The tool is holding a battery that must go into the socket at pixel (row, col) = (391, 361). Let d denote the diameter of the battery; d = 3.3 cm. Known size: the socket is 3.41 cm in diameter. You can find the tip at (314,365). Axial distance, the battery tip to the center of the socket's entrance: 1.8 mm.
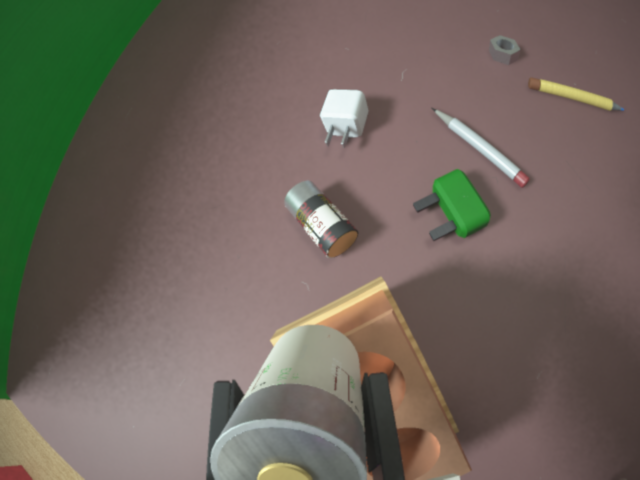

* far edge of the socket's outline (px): (358,426)
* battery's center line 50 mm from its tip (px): (294,450)
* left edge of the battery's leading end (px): (271,361)
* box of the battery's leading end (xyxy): [271, 324, 359, 402]
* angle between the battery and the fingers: 41°
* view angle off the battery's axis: 25°
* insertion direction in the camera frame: [0.10, -0.05, 0.99]
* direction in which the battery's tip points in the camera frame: [0.10, -0.05, 0.99]
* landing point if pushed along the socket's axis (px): (315,363)
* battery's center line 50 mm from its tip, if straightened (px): (293,450)
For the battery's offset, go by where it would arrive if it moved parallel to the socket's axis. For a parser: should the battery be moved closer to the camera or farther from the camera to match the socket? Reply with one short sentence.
It should be moved farther from the camera.
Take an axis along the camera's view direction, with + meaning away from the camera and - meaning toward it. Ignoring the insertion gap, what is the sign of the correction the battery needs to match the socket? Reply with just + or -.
+
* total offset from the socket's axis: 21.5 mm
